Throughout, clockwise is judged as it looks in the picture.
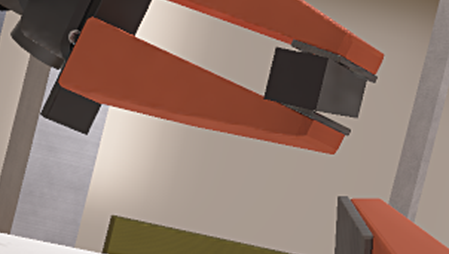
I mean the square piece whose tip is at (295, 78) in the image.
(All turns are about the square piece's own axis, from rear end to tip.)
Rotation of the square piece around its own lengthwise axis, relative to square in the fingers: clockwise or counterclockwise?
counterclockwise

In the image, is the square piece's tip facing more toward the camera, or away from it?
toward

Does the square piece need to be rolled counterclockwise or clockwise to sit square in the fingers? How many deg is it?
12° clockwise
